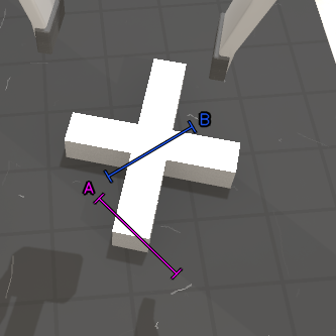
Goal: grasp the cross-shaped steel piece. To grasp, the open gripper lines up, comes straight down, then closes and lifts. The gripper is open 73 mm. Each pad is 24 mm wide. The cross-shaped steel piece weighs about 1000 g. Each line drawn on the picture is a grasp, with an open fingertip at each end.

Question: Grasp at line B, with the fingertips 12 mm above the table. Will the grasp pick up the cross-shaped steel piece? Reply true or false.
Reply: true
